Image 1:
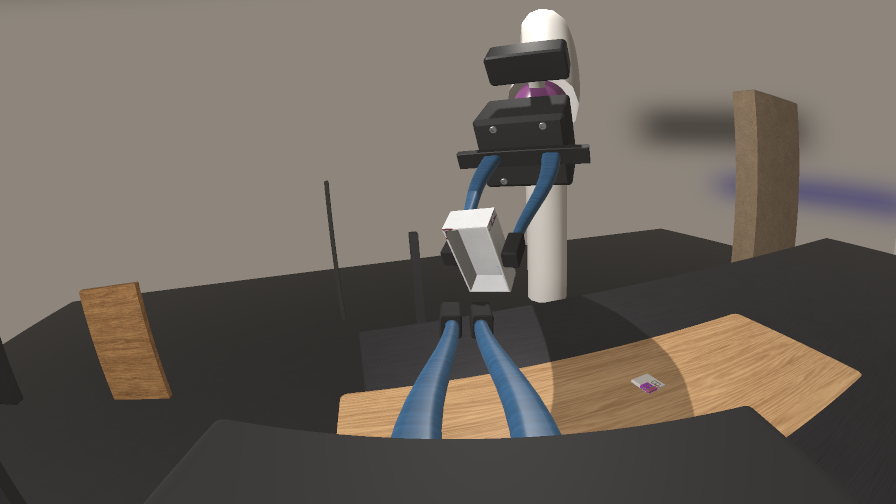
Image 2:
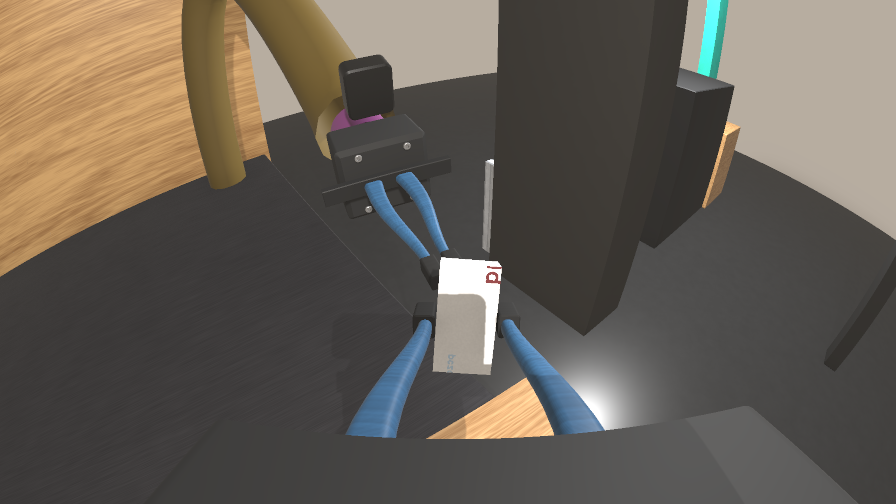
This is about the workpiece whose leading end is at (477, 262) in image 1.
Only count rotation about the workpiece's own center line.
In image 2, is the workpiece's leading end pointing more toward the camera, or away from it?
Away
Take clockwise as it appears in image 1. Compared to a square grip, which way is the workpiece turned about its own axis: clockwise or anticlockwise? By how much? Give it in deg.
Anticlockwise, 4.4 degrees
